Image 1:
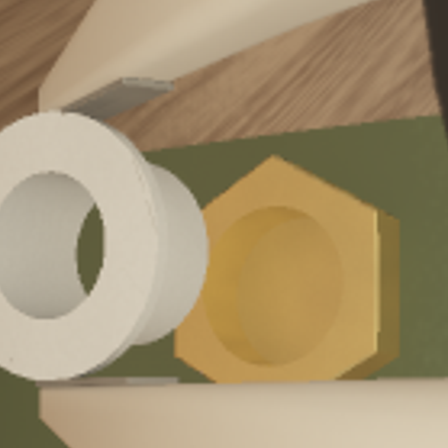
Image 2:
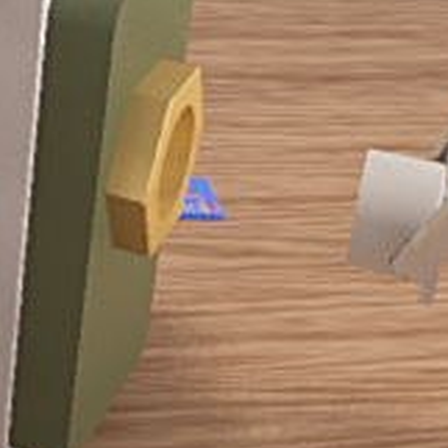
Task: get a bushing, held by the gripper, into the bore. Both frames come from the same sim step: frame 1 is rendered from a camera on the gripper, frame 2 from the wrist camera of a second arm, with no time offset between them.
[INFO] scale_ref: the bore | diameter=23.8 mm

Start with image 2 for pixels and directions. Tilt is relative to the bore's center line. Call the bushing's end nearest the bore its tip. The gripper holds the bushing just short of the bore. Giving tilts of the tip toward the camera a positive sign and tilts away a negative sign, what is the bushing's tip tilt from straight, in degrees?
+4°
